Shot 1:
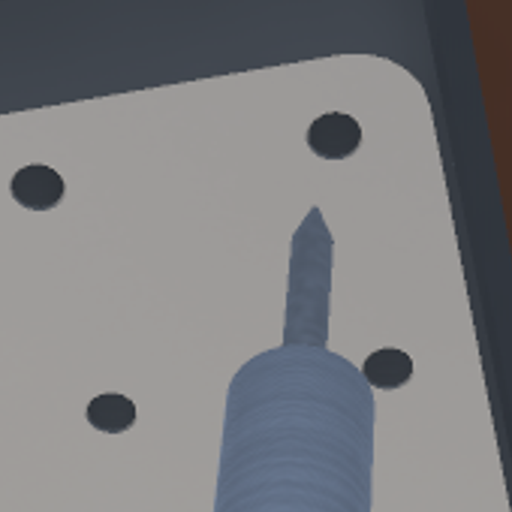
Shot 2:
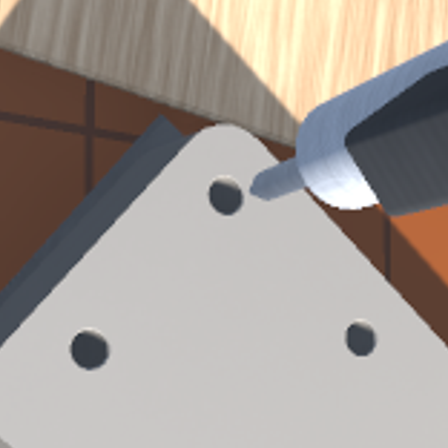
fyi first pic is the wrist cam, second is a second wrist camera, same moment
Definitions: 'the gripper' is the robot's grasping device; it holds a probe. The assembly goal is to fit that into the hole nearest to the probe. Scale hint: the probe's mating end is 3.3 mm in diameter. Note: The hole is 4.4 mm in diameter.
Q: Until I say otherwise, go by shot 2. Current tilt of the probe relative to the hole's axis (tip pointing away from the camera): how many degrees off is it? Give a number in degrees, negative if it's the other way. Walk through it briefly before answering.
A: Tip at [251, 191]
20 mm back along its center line: [320, 164]
If it were straight, that would be at [334, 168]
The difference has a component of 11.9 px closer to the camera
At about 8.56 px/mm, that's 11.9 / 8.56 = 1.4 mm
Its rear end leans asin(1.4 / 20) = 4° that way, so its tip points farther from the camera
Answer: 4

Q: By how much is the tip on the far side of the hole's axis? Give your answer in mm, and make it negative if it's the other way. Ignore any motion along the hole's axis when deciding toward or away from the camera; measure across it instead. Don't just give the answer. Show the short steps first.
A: Shot 2: tip at [251, 191], hole at [226, 195]
Shot 1: tip at [315, 208], hole at [335, 135]
Let g be the gap along the axis, d the offset away from shot 2's camera, and s the offset downward in shot 2
s ≈ 0.4 mm
In shot 2 it looks 2.8 mm out along the axis: 0.42 g + 0.91 d = 2.8
In shot 1 it looks -1.8 mm across the axis (right is positive): 0.94 d - 0.35 s = -1.8
Solving: g = 10.5 mm, d = -1.8 mm
Answer: -1.8
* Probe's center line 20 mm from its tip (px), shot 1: [304, 353]
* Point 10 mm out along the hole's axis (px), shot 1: [337, 206]
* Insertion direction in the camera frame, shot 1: [0.00, -0.65, 0.76]
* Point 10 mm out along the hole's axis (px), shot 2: [261, 185]
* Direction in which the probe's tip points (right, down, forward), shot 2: [-0.45, 0.00, 0.89]
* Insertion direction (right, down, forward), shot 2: [-0.52, -0.02, 0.85]
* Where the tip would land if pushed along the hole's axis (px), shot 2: [214, 202]
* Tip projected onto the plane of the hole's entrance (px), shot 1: [313, 134]

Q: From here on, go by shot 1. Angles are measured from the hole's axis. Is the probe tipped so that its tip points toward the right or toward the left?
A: Its tip points toward the right.

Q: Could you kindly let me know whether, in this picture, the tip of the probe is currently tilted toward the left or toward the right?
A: The tip is tilted toward the right.

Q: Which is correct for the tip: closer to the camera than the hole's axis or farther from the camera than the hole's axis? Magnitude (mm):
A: 0.2 mm closer
